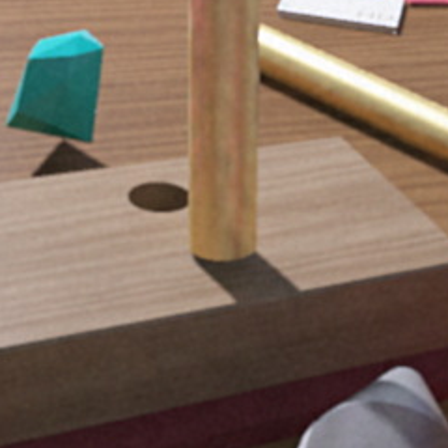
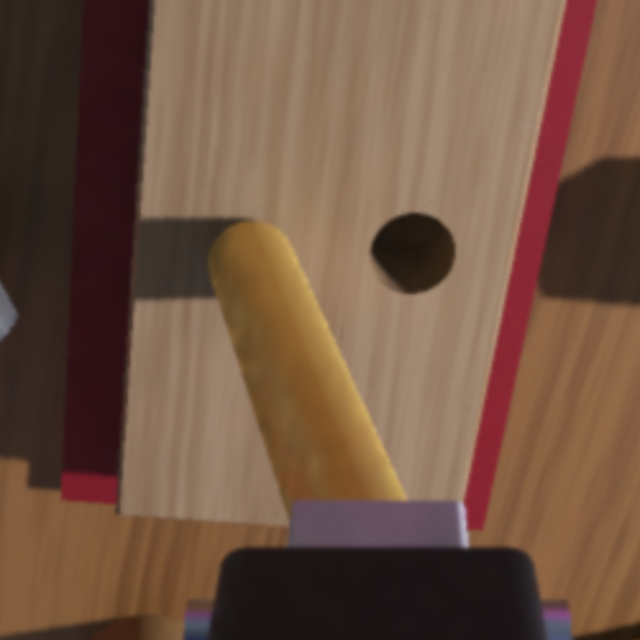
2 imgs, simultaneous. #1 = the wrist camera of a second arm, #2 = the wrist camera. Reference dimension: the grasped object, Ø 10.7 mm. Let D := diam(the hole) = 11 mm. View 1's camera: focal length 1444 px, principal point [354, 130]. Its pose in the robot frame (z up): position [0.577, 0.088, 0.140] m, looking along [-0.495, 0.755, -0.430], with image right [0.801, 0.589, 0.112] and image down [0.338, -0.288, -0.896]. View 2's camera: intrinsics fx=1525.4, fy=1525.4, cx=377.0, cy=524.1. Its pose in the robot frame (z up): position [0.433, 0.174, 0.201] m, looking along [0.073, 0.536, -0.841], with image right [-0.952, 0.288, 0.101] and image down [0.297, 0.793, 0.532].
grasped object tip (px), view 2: [250, 262]
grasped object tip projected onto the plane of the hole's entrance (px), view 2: [250, 257]
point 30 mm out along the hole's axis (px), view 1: [170, 33]
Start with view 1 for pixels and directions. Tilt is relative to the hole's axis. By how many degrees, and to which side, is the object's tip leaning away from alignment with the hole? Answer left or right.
4 degrees, right
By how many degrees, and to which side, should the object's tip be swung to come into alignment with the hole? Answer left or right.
4 degrees, left
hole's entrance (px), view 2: [412, 254]
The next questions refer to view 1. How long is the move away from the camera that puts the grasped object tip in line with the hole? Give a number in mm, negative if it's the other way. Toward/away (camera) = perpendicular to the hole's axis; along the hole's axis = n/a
17.3
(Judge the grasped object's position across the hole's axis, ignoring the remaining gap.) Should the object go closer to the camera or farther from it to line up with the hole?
Farther
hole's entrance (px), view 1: [160, 197]
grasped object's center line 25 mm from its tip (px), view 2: [283, 346]
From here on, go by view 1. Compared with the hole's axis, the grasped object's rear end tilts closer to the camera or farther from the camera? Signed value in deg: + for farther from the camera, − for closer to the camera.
5
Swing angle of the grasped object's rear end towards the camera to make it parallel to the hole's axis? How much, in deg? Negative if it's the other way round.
5
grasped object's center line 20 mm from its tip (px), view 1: [223, 128]
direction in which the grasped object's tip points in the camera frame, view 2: [-0.21, -0.52, 0.83]
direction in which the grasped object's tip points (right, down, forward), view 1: [-0.04, 0.94, 0.35]
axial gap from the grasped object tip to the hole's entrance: 1.4 mm
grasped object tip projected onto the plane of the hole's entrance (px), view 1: [222, 253]
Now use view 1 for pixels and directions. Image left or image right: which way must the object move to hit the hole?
Image left
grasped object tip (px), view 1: [222, 245]
